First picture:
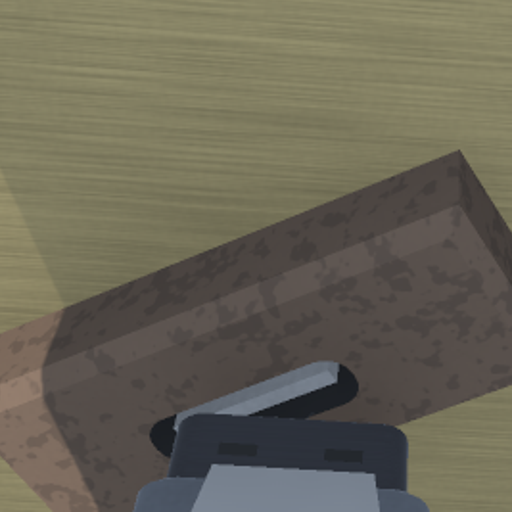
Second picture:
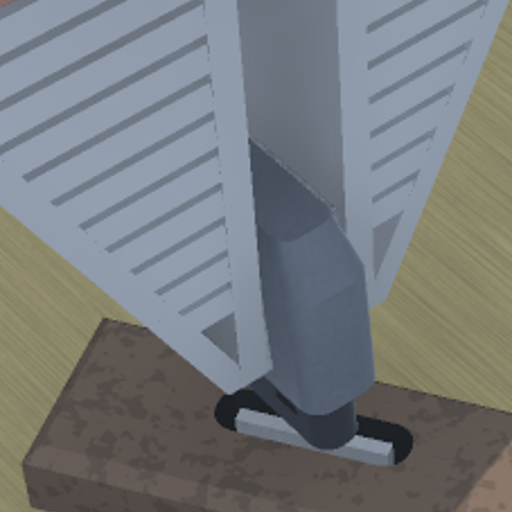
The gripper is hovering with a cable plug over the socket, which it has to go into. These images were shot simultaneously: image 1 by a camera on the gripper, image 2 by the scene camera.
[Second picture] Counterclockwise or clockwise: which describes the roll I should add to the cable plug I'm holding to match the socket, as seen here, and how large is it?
Counterclockwise, 33.2°.

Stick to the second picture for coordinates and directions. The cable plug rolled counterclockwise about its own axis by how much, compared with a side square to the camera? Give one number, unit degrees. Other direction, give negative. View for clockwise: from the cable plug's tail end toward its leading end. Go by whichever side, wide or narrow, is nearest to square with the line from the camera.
+30.6

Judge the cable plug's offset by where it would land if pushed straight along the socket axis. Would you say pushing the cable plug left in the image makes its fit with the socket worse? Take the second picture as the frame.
Yes

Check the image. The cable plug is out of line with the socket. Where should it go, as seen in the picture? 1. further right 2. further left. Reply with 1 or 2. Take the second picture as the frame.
1

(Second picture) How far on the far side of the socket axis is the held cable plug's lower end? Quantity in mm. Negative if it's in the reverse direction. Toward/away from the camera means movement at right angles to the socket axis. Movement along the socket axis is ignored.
+3

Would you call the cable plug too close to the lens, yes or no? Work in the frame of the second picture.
No

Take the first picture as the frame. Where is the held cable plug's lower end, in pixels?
(293, 438)

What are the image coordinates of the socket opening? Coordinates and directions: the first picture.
(253, 411)

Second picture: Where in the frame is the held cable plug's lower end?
(284, 387)

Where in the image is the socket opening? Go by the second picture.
(313, 426)

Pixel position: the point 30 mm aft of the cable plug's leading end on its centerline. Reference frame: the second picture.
(256, 196)

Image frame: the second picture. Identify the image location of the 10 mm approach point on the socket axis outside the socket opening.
(309, 367)

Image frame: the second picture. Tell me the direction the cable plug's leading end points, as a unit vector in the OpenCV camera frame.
[0.01, 0.65, 0.76]

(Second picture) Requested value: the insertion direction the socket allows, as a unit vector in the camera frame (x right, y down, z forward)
[-0.03, 0.65, 0.76]

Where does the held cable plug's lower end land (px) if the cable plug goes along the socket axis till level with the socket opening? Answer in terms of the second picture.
(286, 406)

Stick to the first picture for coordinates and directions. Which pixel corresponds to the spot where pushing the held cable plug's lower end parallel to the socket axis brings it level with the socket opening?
(297, 411)

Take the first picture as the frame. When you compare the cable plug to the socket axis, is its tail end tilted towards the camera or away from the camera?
towards
